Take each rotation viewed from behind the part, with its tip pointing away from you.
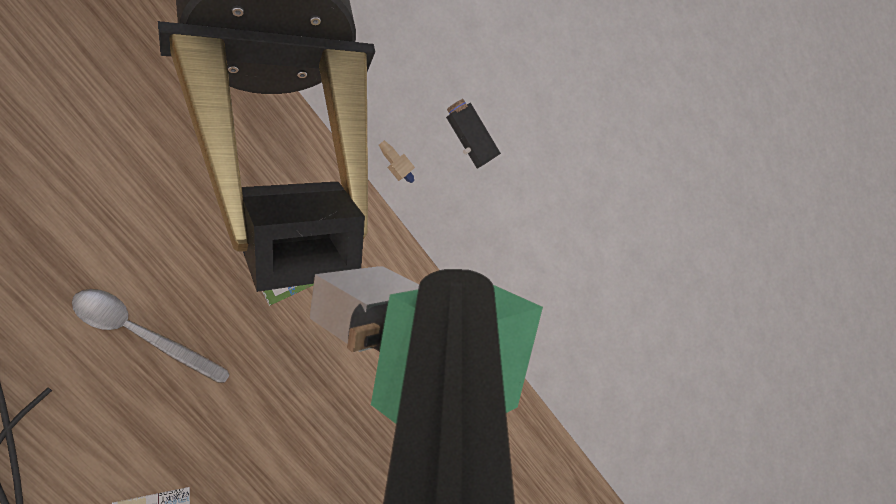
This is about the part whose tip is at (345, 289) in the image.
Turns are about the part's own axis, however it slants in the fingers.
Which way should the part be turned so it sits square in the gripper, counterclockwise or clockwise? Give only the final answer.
Counterclockwise
